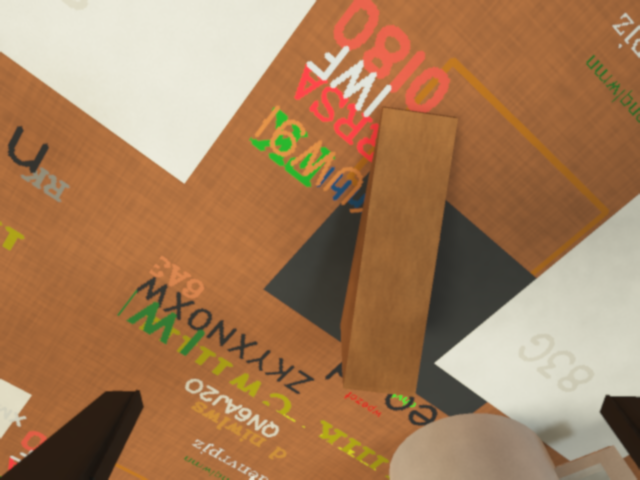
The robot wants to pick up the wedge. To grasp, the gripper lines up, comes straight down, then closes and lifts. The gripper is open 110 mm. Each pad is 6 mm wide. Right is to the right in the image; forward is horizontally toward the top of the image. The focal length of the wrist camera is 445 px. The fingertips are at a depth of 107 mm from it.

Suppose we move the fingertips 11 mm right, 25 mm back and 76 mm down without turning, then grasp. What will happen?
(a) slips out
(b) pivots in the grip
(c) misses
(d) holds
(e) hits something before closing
d

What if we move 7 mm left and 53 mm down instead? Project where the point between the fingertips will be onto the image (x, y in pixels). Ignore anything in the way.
(338, 285)

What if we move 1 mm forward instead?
(370, 396)
